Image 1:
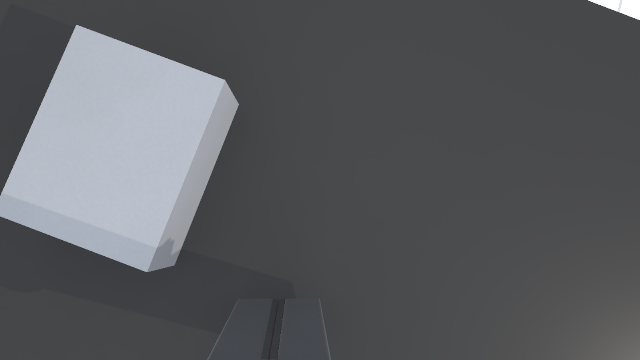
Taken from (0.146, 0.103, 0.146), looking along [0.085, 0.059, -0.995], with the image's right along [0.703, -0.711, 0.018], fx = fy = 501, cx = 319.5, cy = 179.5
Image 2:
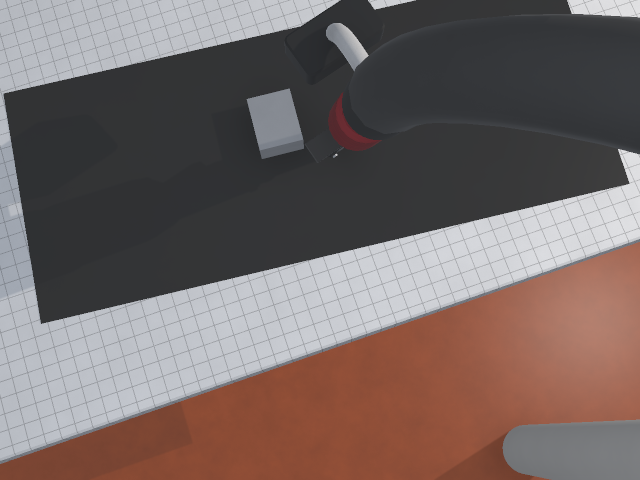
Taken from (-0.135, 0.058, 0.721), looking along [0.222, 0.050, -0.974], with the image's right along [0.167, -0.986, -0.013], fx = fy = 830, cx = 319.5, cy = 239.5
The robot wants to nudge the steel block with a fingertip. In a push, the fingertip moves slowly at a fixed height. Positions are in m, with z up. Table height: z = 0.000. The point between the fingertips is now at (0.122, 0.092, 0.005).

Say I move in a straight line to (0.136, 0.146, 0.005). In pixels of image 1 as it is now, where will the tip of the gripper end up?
(179, 151)

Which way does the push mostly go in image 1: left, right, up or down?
up

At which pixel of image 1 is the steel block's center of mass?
(128, 153)

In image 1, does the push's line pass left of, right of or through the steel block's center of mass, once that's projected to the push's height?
Right of it

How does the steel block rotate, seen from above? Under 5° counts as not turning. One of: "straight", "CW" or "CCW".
CCW
